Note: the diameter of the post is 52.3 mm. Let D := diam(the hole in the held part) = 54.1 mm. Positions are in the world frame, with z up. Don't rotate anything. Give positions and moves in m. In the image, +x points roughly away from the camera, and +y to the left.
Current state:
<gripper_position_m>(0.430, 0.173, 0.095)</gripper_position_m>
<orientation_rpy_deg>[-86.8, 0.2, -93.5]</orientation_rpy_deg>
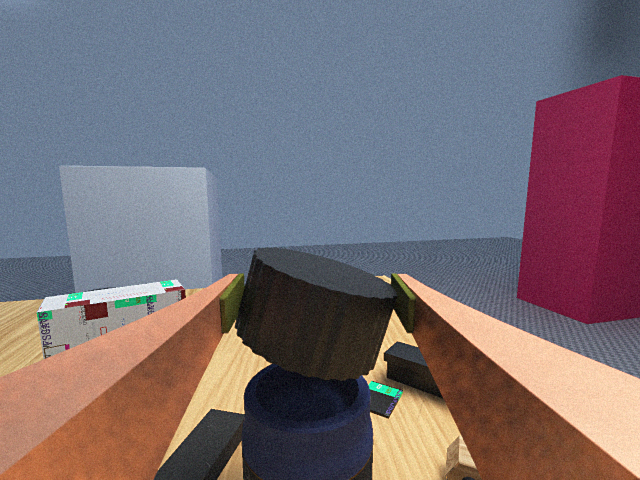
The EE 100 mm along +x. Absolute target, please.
(0.530, 0.173, 0.095)
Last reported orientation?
[-86.8, 0.2, -93.5]
